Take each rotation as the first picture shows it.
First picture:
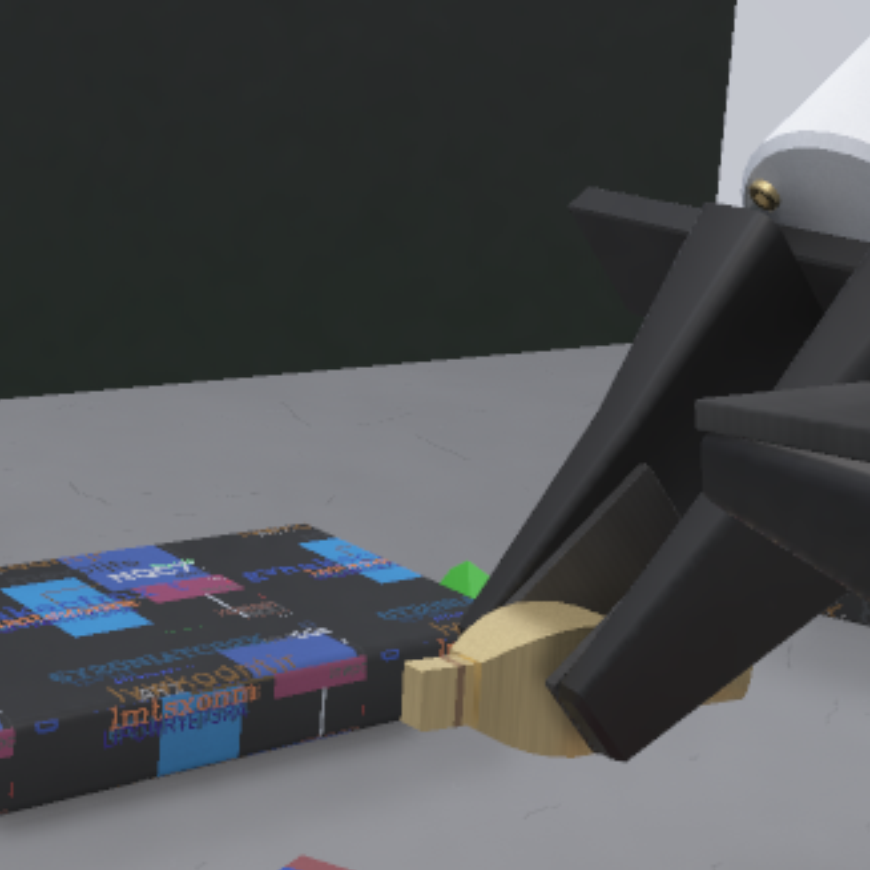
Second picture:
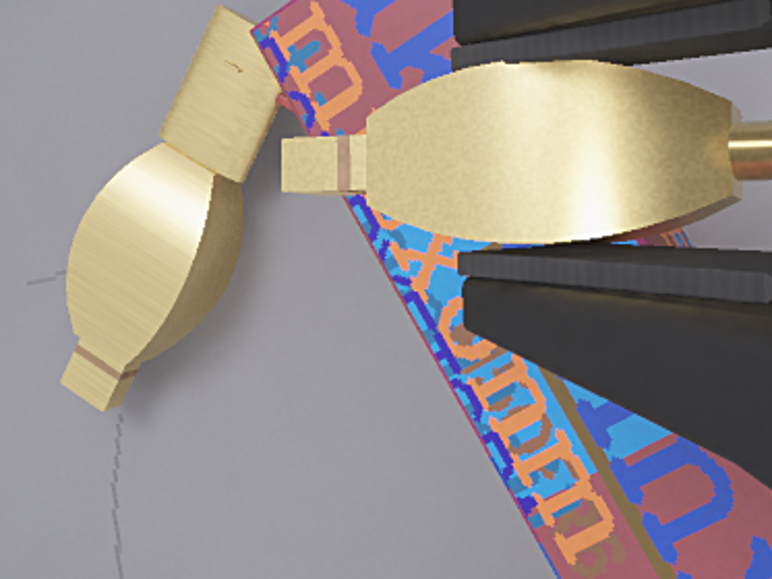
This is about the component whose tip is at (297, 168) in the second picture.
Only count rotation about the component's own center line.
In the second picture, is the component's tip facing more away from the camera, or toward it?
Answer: Away

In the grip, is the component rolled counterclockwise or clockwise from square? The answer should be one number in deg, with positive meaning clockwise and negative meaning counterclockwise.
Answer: -4
